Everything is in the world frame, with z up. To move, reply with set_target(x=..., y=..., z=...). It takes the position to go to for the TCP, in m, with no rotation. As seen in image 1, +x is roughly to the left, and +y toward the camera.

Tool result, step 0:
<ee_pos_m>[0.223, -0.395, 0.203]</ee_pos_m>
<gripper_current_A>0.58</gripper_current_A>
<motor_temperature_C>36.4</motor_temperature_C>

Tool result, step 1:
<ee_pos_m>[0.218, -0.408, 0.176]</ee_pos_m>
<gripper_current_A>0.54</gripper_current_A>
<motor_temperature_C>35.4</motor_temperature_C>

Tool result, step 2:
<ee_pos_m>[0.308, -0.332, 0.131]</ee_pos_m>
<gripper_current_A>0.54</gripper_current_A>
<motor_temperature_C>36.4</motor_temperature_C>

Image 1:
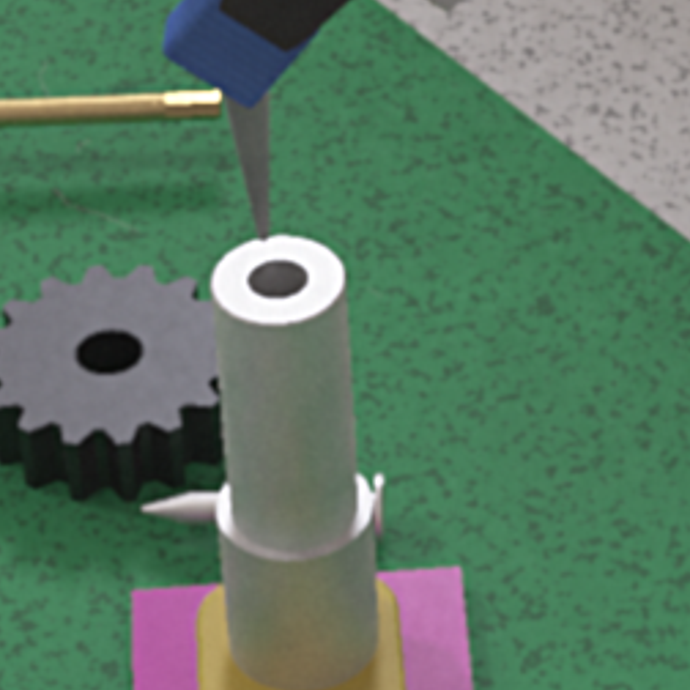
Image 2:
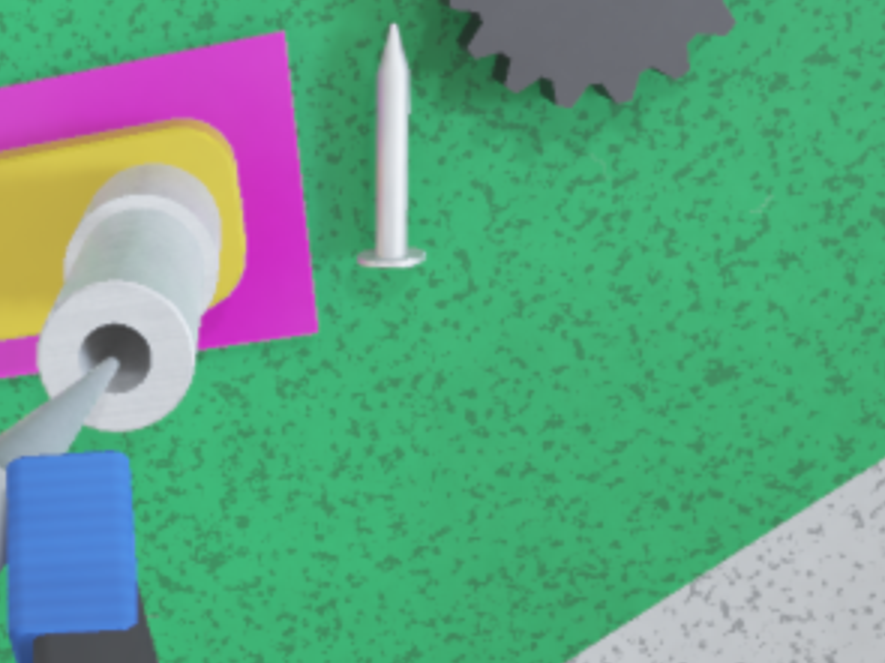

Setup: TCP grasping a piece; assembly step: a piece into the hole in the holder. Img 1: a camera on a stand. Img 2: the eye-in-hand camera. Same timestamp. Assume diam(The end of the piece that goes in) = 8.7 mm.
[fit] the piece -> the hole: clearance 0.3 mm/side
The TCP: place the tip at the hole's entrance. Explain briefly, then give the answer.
Now at [0.308, -0.332, 0.131]
Move by [-0.002, 0.000, -0.008]
x: 0.308 - 0.002 = 0.306
y: -0.332 + 0.000 = -0.332
z: 0.131 - 0.008 = 0.123
Answer: set_target(x=0.306, y=-0.332, z=0.123)
